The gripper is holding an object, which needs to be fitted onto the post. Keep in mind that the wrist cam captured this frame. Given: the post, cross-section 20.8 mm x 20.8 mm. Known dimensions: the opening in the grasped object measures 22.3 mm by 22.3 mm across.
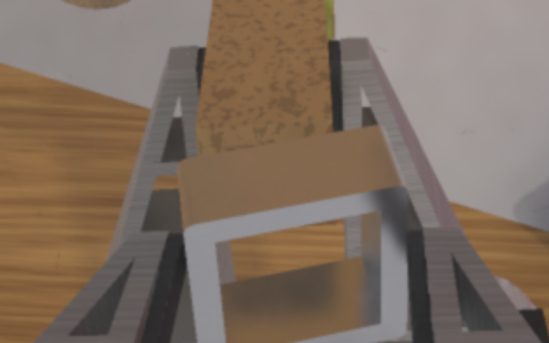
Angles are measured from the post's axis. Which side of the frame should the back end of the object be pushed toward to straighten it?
Left
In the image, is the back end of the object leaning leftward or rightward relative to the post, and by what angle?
Rightward, 10.1°
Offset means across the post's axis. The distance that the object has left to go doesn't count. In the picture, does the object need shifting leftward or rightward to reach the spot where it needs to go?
It needs shifting leftward.
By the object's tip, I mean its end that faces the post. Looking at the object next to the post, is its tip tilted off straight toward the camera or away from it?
Its tip is tilted off toward the camera.
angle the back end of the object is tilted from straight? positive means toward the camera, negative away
-1.6°
